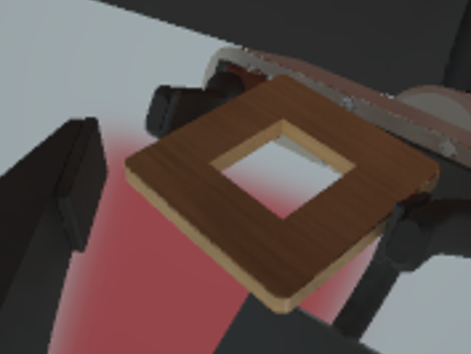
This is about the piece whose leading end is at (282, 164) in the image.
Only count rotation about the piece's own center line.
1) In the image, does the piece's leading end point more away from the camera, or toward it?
Toward
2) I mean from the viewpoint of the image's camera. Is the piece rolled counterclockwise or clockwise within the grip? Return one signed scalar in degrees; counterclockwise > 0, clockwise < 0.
-9
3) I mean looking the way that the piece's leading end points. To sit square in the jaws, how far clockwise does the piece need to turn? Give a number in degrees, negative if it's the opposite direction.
9
